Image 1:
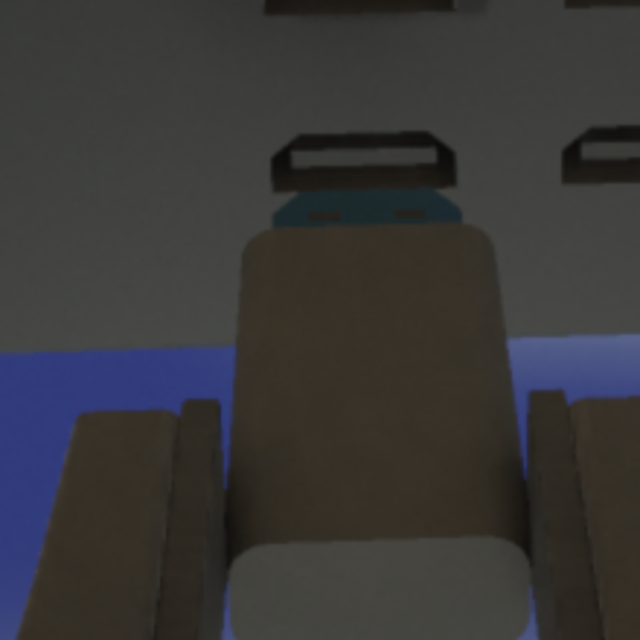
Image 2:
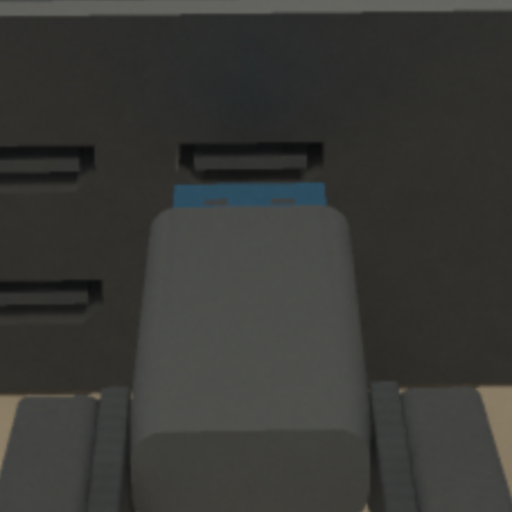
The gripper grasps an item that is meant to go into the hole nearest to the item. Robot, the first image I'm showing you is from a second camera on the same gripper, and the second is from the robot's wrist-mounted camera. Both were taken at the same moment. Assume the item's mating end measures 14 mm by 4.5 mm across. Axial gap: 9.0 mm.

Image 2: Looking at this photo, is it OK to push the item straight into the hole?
Yes. It's lined up and straight, so slide it straight in.
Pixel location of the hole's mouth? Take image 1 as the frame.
[364, 161]
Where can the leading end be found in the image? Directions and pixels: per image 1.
[367, 215]
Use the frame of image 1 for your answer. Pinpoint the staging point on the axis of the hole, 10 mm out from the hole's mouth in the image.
[365, 221]
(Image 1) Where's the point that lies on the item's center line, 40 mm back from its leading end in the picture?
[377, 529]
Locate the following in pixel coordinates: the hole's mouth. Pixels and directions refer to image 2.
[250, 166]
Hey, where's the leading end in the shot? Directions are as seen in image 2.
[249, 204]
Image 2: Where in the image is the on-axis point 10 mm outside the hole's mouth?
[251, 208]
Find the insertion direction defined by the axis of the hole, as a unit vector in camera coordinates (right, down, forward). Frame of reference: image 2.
[-0.03, -0.45, 0.89]
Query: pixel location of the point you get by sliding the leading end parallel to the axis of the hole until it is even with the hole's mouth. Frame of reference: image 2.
[249, 166]
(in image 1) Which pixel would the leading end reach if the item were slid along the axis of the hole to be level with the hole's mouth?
[365, 161]
